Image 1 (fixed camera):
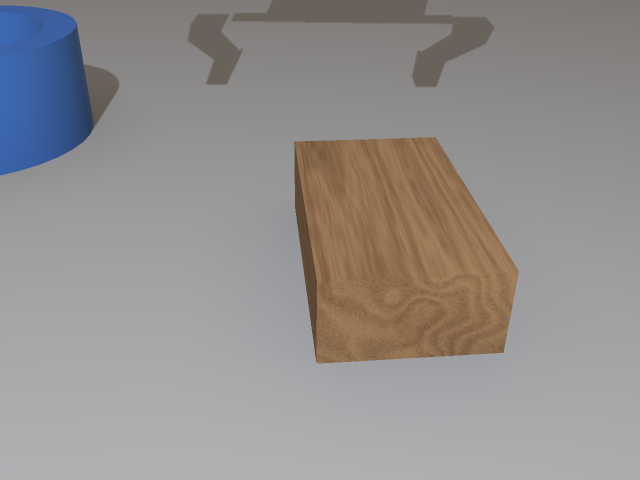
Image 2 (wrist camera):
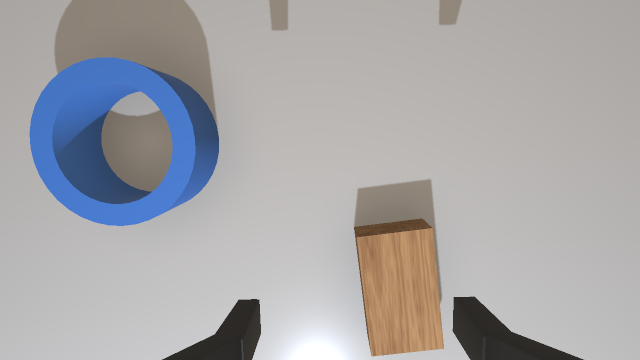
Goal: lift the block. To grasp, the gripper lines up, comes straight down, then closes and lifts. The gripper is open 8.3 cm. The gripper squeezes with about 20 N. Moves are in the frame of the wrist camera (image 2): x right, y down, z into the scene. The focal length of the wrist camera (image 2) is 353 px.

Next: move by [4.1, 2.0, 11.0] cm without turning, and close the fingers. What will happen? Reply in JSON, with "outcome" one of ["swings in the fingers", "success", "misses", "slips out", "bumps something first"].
{"outcome": "success"}

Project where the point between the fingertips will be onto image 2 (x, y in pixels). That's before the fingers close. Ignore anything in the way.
[396, 285]

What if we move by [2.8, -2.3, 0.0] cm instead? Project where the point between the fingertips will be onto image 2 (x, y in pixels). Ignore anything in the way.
[419, 262]

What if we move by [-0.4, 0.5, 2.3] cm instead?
[343, 306]
